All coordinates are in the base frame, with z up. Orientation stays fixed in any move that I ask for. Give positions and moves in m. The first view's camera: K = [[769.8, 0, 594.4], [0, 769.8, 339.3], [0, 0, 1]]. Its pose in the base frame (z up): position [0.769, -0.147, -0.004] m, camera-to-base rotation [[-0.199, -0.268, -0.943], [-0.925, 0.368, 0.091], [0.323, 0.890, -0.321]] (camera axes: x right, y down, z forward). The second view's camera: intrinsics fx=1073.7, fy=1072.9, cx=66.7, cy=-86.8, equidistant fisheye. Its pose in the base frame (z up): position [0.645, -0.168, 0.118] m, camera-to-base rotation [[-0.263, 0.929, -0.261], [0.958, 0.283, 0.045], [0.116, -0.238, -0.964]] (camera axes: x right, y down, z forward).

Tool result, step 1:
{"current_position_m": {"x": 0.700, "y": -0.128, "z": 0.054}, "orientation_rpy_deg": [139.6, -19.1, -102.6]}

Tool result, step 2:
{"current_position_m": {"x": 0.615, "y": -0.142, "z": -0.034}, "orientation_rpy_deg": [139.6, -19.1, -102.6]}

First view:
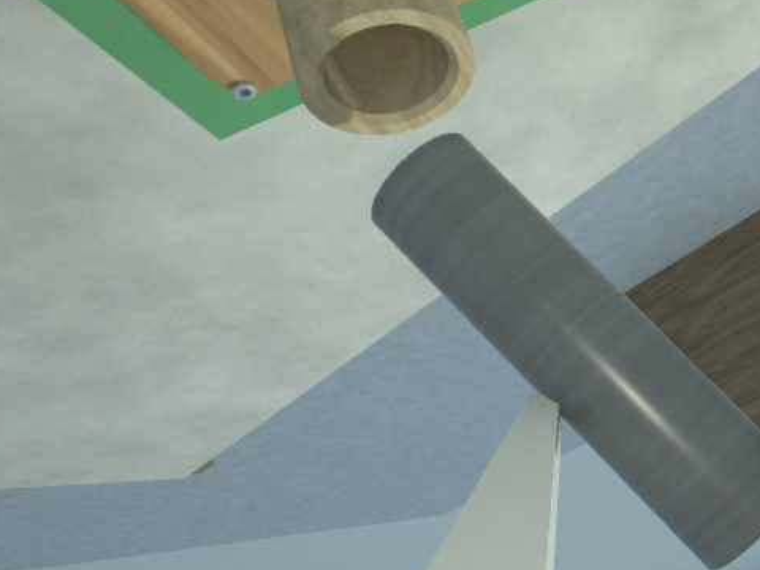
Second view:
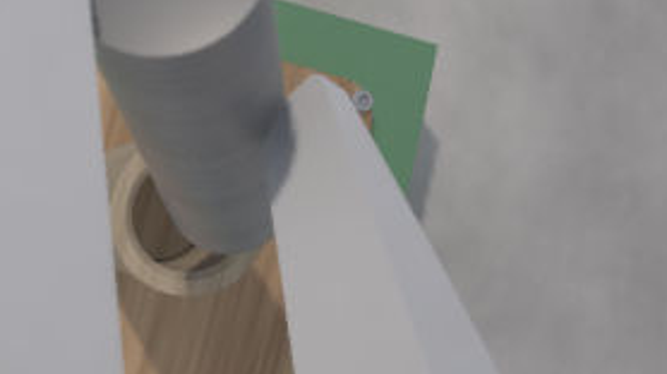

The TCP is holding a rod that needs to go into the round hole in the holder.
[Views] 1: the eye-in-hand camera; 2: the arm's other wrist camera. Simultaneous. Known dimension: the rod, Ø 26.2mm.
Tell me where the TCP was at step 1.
{"x": 0.700, "y": -0.128, "z": 0.054}
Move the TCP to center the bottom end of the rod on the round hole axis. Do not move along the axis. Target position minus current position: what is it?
{"x": 0.006, "y": -0.002, "z": 0.000}
